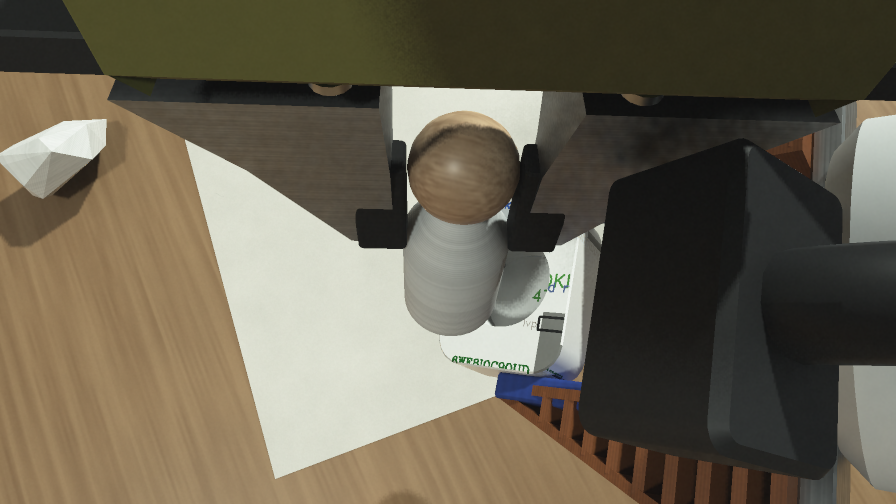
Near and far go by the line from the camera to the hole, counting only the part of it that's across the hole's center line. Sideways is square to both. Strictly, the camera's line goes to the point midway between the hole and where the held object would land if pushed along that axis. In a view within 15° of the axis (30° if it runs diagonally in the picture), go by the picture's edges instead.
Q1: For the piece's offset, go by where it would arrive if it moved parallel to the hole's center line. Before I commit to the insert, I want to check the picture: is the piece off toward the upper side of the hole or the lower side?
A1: It's off toward the lower side in the picture.

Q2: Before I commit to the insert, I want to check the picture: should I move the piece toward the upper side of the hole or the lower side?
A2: Move it toward the upper side in the picture.

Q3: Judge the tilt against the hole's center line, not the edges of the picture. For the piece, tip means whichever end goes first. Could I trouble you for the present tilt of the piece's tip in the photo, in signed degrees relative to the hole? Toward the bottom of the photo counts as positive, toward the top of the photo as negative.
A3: +27°

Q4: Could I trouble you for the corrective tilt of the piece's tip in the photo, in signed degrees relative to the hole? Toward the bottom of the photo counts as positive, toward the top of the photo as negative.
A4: -27°

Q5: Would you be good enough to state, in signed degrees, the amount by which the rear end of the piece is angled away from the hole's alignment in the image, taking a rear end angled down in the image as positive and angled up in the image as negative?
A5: -27°

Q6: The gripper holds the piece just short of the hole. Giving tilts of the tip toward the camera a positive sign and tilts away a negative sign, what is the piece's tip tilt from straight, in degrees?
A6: -22°
